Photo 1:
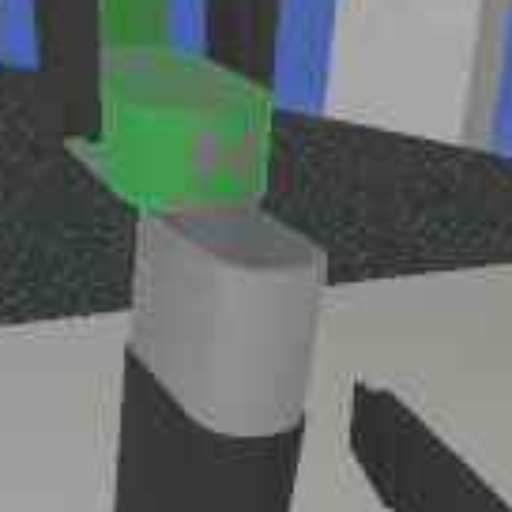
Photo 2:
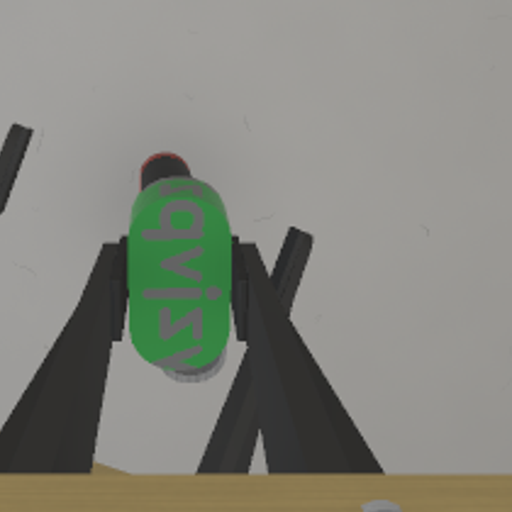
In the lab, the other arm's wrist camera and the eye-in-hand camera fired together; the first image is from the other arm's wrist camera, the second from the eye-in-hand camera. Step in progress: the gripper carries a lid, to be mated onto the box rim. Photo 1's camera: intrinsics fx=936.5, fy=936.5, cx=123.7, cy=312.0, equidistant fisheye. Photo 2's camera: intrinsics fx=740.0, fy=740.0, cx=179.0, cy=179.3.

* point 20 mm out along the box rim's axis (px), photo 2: [202, 360]
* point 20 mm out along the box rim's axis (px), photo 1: [244, 70]
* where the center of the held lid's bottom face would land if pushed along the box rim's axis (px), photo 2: [177, 253]
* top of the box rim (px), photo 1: [228, 225]
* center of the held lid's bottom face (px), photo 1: [159, 165]
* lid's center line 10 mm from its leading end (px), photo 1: [162, 95]
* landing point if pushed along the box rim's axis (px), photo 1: [157, 192]
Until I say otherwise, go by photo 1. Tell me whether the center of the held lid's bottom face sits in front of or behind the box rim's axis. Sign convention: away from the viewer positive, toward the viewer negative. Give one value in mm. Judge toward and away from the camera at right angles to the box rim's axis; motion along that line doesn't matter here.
11.9
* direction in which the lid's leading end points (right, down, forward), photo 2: [-0.02, -0.30, 0.95]
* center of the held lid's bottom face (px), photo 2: [178, 259]
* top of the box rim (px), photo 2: [192, 316]
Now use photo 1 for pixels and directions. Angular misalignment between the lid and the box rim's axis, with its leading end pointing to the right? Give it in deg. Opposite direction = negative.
1.5
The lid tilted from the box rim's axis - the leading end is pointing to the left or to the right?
right
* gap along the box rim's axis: 3.9 mm
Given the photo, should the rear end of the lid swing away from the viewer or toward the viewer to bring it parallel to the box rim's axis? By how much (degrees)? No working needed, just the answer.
away, 4.5°
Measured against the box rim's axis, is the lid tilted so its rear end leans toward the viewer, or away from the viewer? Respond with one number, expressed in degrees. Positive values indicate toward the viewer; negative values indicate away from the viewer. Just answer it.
4.5
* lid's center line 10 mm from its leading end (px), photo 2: [179, 280]
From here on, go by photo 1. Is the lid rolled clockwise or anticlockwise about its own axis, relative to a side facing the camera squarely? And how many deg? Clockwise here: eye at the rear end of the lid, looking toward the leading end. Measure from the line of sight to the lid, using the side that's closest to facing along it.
anticlockwise, 24.3°
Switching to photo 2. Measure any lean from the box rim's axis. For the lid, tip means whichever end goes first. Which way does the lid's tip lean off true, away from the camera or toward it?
Toward
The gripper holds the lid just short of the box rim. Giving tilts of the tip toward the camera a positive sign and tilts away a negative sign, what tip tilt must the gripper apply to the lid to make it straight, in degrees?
-2.5°
